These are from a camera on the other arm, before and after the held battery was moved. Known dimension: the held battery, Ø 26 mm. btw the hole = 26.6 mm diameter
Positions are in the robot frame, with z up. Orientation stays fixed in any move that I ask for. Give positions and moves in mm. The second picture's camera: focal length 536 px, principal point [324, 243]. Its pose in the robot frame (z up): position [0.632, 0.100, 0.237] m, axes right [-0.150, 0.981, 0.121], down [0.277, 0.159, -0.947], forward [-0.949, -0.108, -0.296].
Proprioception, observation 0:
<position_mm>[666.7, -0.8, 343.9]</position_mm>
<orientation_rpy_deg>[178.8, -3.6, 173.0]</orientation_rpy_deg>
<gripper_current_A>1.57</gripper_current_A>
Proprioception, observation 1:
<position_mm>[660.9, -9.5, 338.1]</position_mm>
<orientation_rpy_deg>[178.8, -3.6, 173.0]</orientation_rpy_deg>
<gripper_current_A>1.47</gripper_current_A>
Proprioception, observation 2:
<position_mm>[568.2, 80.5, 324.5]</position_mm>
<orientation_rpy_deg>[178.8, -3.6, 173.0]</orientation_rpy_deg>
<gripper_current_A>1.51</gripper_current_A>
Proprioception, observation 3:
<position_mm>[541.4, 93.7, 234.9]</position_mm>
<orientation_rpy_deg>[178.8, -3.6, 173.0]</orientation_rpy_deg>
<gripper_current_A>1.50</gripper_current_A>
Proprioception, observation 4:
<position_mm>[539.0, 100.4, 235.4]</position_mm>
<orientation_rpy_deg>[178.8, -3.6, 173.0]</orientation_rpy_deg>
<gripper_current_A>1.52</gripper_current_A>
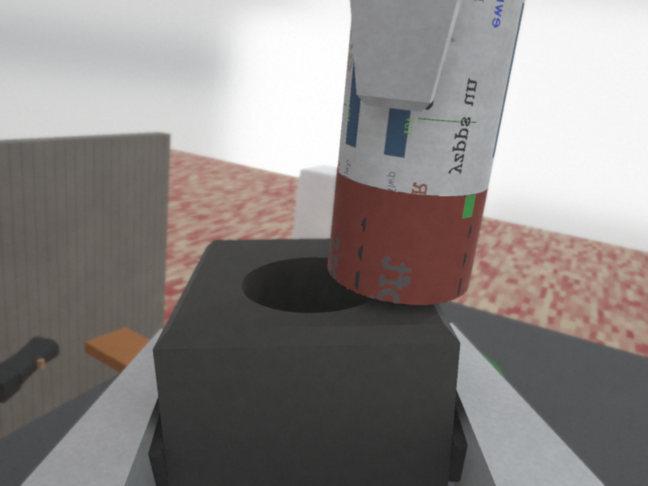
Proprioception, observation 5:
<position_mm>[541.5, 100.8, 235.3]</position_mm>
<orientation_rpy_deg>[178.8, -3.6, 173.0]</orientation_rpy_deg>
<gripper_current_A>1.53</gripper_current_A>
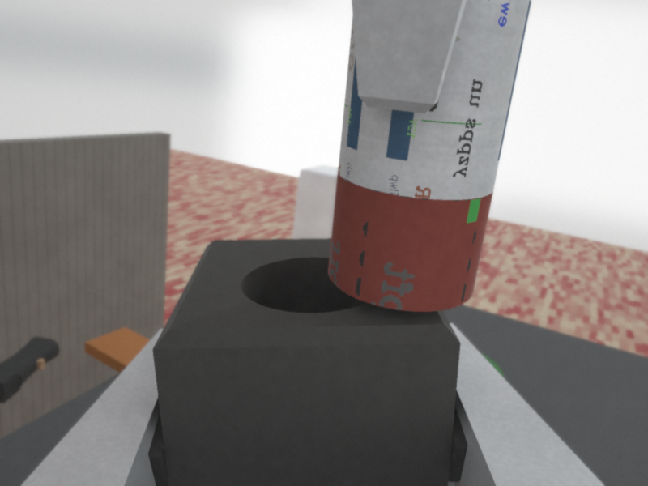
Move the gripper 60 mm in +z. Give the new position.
[541.5, 100.8, 295.3]
